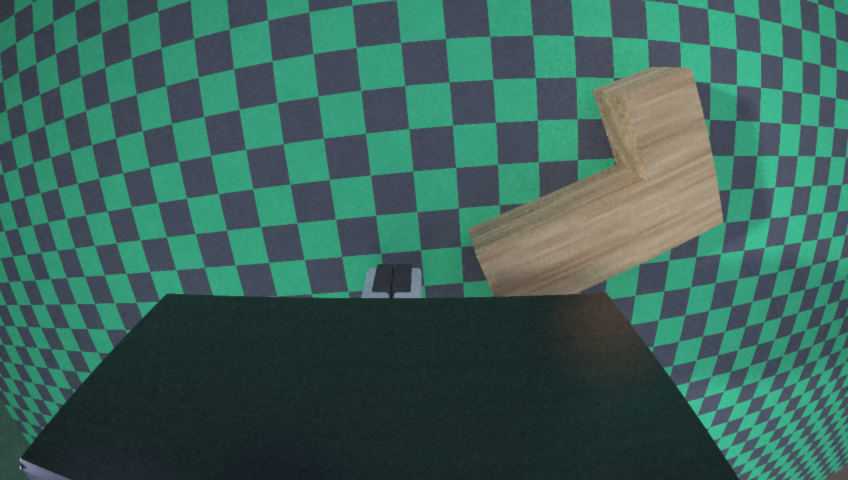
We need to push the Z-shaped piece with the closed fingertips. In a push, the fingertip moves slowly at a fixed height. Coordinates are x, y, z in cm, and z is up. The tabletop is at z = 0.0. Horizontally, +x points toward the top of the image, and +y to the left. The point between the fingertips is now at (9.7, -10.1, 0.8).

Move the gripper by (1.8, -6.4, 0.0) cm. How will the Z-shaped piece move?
It slides along with almost no turn.

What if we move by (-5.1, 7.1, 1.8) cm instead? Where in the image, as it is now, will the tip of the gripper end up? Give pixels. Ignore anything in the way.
(236, 403)
